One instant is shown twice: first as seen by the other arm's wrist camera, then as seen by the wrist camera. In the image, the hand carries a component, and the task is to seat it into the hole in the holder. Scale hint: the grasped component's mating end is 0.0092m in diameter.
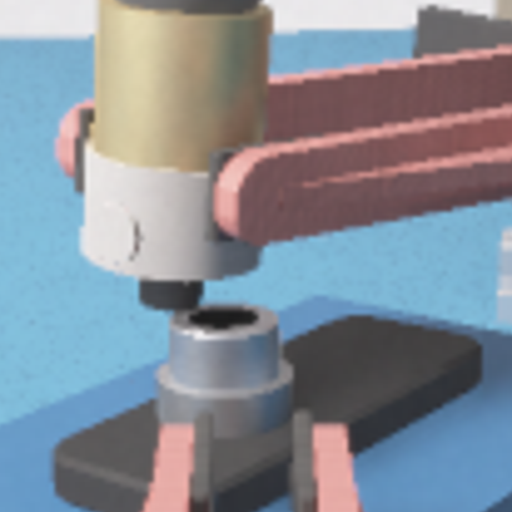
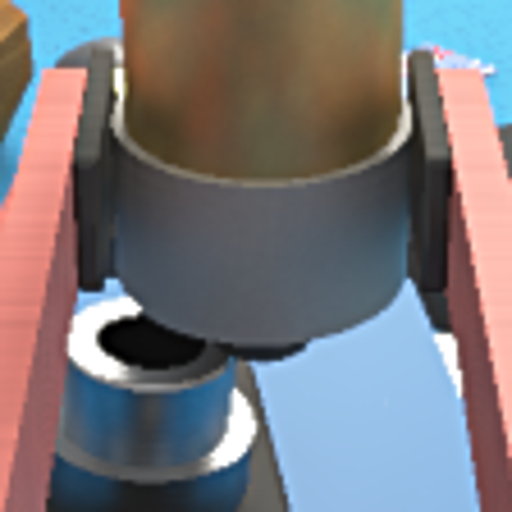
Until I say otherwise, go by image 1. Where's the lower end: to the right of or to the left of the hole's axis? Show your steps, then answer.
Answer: Lower end at (170, 301), hole at (223, 317)
Gap along the axis ≈ 0.5 mm
Pushed straight in, it lands at (170, 305)
Its miss has a component of 53.2 px to the left
Scale that way ≈ 7.06 px/mm
Offset = 53.2 / 7.06 = 7.5 mm
Final answer: left
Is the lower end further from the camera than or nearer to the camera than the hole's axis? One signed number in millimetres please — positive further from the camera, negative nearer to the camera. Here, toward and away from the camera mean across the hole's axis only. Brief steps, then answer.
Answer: Image 1: lower end at (170, 301), hole at (223, 317)
Image 2: lower end at (262, 335), hole at (150, 340)
Let g be the gap along the axis, d the offset away from image 1's camera, and s the offset to the right in image 1
s ≈ -7.5 mm
In image 1 it looks 2.5 mm out along the axis: 0.95 g + 0.3 d + 0.01 s = 2.5
In image 2 it looks 9.9 mm across the axis (right is positive): 0.73 d - 0.68 s = 9.9
Solving: g = 0.6 mm, d = 6.6 mm
Final answer: 6.6
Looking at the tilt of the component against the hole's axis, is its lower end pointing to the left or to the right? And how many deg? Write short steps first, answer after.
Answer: Lower end at (170, 301)
30 mm back along its center line: (181, 92)
If it were straight, that would be at (162, 90)
The difference has a component of 18.8 px to the right
At about 7.4 px/mm, that's 18.8 / 7.4 = 2.5 mm
Its top leans asin(2.5 / 30) = 5° that way, so its lower end points to the left
Final answer: 5 deg left
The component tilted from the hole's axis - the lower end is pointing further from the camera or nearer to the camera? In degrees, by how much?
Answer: 2 deg further
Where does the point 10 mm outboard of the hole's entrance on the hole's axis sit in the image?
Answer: (222, 248)
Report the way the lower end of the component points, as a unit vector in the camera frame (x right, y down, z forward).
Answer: [-0.07, 0.90, 0.43]
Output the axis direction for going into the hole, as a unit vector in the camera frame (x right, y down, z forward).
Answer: [0.01, 0.92, 0.40]
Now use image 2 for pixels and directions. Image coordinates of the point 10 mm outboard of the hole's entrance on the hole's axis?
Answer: (156, 240)
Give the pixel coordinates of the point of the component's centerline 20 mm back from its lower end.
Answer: (262, 136)
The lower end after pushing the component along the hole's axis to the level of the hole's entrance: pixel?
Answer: (261, 340)
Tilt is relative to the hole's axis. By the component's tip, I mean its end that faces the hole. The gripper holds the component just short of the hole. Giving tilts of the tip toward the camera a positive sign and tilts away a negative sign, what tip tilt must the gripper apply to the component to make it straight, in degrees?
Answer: +3°
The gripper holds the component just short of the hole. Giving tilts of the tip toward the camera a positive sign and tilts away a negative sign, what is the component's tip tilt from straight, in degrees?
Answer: -3°
